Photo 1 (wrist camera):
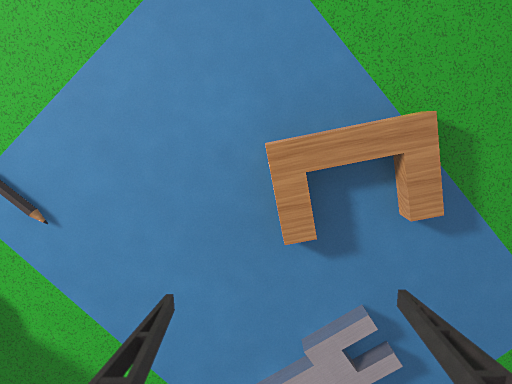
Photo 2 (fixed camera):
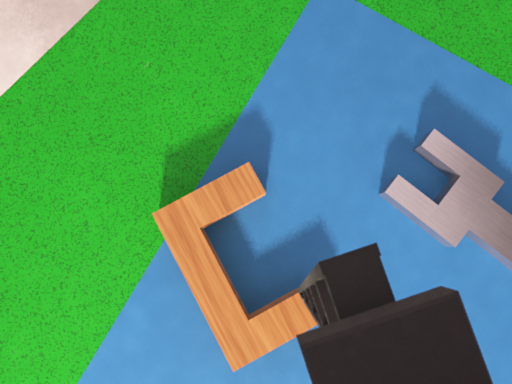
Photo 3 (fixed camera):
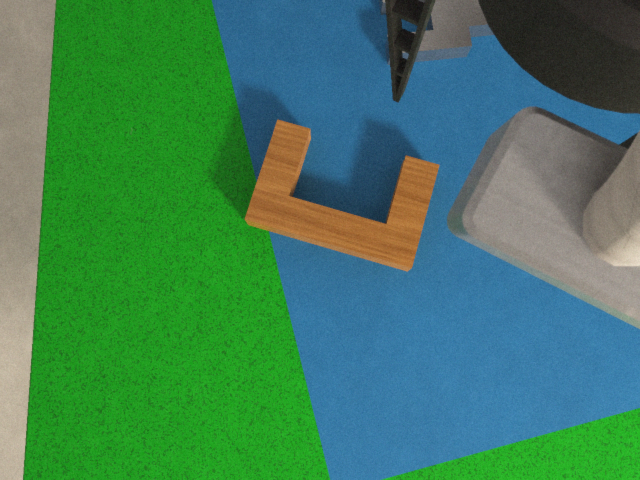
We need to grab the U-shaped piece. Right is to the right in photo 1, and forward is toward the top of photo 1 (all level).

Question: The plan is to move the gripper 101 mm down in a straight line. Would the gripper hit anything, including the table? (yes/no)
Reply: no
